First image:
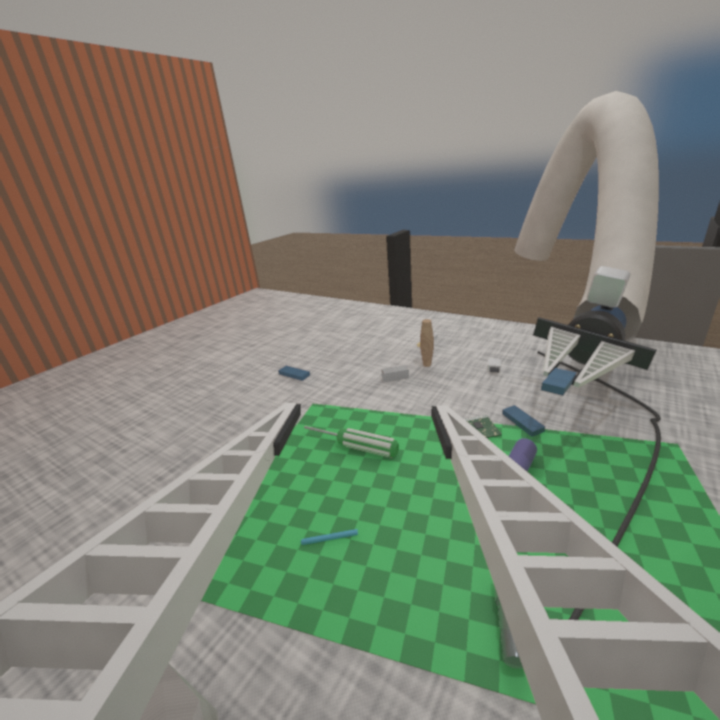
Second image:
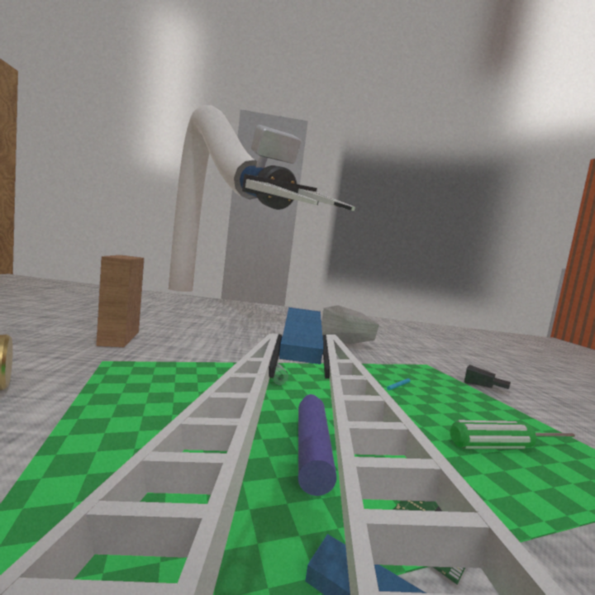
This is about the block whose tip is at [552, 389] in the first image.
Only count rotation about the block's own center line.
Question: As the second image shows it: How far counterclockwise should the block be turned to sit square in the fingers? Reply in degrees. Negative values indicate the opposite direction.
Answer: 7
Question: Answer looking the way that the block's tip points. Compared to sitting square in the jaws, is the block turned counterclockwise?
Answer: No
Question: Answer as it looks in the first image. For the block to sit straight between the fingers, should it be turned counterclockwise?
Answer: No
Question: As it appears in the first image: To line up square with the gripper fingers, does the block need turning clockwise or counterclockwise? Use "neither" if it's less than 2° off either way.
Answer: Clockwise
